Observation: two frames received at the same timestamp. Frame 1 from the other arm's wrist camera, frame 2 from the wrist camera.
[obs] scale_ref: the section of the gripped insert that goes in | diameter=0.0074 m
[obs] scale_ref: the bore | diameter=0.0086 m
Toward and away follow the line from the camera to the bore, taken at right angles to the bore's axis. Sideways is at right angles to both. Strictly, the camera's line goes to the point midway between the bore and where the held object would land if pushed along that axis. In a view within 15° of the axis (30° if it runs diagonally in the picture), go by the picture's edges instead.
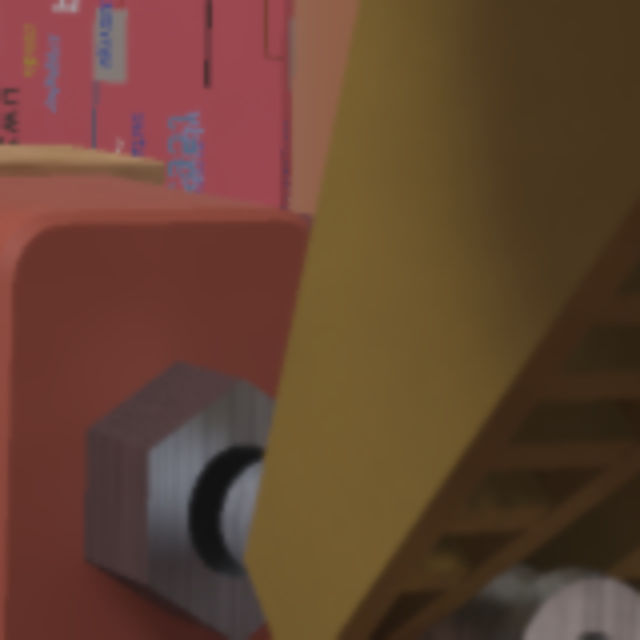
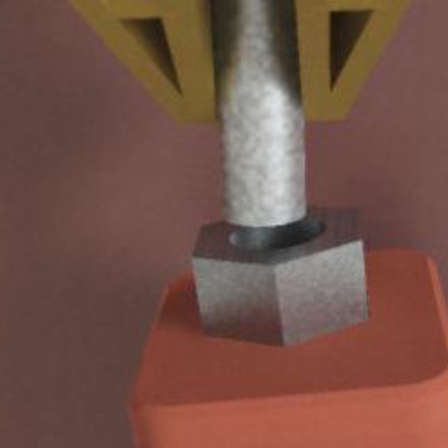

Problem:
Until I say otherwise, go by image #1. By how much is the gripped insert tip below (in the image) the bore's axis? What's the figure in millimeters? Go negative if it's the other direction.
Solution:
-0.3
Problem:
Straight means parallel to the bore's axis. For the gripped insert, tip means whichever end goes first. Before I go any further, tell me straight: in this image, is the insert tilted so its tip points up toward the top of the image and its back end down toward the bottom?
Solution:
Yes
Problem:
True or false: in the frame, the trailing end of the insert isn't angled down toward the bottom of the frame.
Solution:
False
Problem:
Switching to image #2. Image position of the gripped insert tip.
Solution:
[263, 214]
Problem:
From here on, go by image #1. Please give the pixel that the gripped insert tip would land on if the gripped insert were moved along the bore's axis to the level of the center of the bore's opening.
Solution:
[254, 510]
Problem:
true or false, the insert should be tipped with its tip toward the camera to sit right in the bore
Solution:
true
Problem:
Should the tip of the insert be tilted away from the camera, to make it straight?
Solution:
No
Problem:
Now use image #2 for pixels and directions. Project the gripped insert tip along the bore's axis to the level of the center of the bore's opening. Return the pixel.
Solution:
[266, 233]
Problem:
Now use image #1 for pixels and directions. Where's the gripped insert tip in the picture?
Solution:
[271, 516]
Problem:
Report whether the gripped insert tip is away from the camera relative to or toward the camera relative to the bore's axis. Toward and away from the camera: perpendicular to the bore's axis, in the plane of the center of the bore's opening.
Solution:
away
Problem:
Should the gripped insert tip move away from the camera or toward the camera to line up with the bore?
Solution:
toward
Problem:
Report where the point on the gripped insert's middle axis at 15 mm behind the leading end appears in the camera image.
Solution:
[408, 582]
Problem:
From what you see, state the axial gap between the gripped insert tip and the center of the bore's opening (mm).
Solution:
1.8
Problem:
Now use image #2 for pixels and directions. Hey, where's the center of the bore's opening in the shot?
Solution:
[277, 232]
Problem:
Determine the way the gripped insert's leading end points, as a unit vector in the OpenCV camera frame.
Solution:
[0.04, 0.90, 0.44]
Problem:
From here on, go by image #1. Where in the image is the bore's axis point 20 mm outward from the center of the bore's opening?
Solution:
[448, 584]
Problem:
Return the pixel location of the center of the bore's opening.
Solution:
[241, 511]
